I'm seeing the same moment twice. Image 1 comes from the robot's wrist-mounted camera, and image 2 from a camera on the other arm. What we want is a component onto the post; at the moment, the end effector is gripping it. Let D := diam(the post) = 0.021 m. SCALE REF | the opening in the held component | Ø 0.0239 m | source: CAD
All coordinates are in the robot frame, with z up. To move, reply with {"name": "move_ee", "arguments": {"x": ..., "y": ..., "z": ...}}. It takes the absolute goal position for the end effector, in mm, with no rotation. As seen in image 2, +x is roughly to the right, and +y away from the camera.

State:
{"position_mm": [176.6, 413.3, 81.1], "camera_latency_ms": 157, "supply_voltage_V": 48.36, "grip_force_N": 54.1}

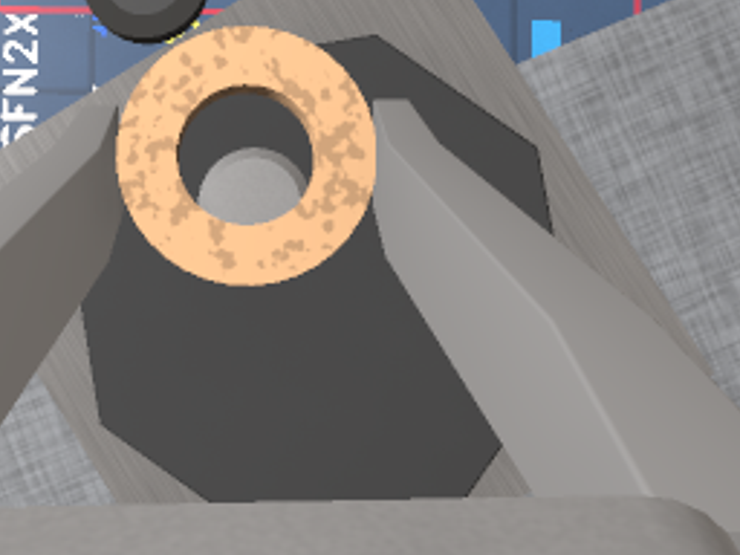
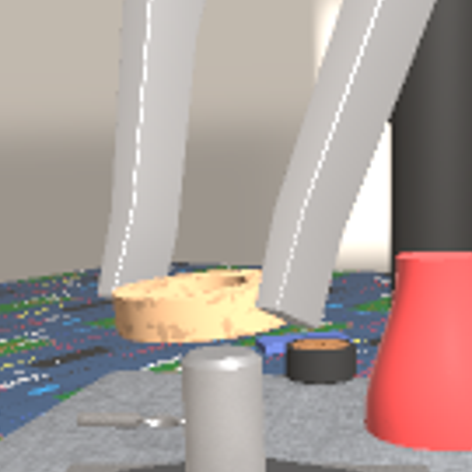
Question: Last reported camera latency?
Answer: 157 ms
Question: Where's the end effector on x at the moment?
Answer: 176.6
